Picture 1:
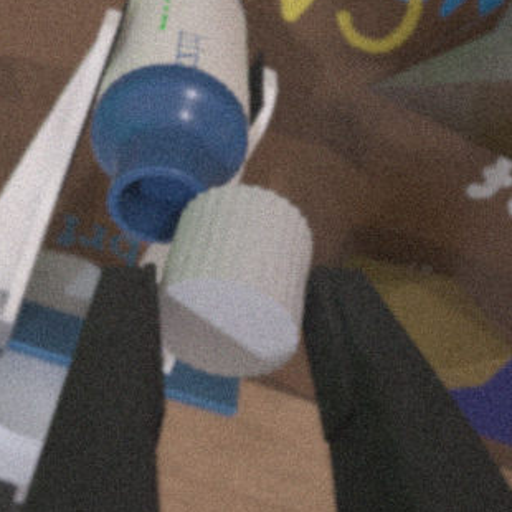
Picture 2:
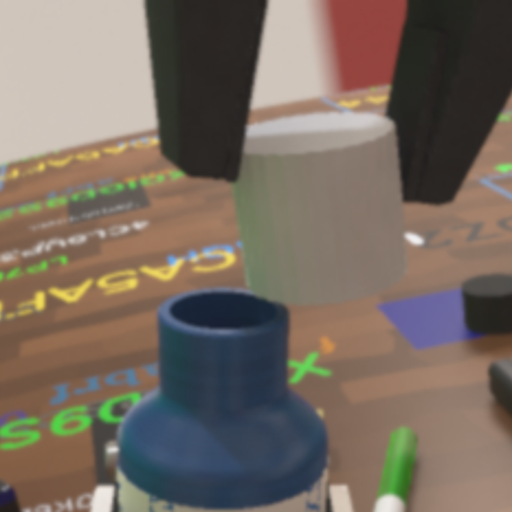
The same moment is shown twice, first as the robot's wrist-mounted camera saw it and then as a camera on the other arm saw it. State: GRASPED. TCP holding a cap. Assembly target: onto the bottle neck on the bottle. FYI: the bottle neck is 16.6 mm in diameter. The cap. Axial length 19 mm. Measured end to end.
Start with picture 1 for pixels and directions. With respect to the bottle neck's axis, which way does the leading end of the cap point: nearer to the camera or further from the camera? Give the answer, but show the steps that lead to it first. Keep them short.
If it were straight, the cap would be seen about 46° from end-on
It's seen about 44° from end-on
Its back end leans 46 - 44 = 2° nearer to the camera, so its leading end points further from the camera
Final answer: Further
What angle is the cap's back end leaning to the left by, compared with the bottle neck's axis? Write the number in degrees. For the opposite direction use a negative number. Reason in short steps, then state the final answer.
Leading end at [245, 237]
10 mm back along its center line: [233, 284]
If it were straight, that would be at [244, 287]
The difference has a component of 10.6 px to the left
At about 6.97 px/mm, that's 10.6 / 6.97 = 1.5 mm
Its back end leans asin(1.5 / 10) = 9° that way, so its leading end points to the right
Final answer: 9
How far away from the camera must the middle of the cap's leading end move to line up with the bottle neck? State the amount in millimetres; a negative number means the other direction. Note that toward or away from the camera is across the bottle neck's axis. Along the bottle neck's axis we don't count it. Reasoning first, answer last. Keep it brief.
Picture 1: leading end at [245, 237], bottle neck at [159, 208]
Picture 2: leading end at [326, 273], bottle neck at [223, 309]
Let g be the gap along the axis, d the offset away from picture 1's camera, and s the offset to the right in picture 1
s ≈ 13.5 mm
In picture 1 it looks 2.4 mm out along the axis: 0.69 g + 0.72 d - 0.07 s = 2.4
In picture 2 it looks 4.8 mm out along the axis: 0.93 g - 0.33 d + 0.13 s = 4.8
Solving: g = 3.7 mm, d = 1.1 mm
Final answer: -1.1
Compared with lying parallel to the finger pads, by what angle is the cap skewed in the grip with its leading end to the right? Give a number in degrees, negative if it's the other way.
18
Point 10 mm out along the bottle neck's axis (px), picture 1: [153, 255]
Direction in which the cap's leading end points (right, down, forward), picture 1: [0.32, -0.71, 0.62]
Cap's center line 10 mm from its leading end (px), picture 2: [317, 198]
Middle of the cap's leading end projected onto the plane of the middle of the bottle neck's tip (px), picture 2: [325, 300]
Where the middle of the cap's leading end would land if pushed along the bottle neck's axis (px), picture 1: [245, 220]
